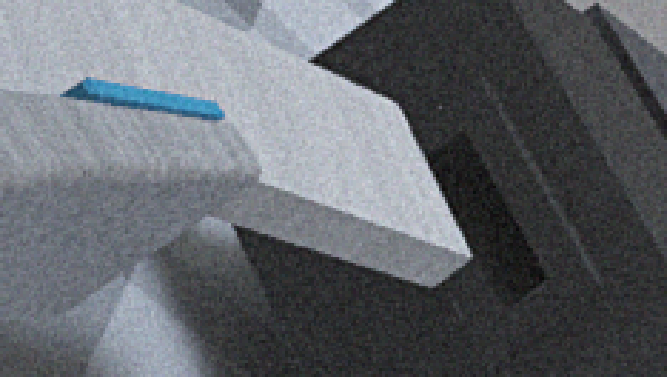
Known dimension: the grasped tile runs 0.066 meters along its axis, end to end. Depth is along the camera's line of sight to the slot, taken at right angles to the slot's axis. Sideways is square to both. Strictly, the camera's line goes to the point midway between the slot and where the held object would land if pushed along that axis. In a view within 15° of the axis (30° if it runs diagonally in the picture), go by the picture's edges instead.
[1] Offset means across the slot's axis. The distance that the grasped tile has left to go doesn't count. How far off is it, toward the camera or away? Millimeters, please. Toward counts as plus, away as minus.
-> +1 mm

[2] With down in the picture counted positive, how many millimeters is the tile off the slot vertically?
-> 1 mm

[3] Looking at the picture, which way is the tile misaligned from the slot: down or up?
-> Down

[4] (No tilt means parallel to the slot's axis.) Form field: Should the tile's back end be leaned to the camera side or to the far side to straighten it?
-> The back end should be leaned 4° to the camera side.

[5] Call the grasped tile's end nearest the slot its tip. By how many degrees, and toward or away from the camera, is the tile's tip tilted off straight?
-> 4 degrees, toward the camera.
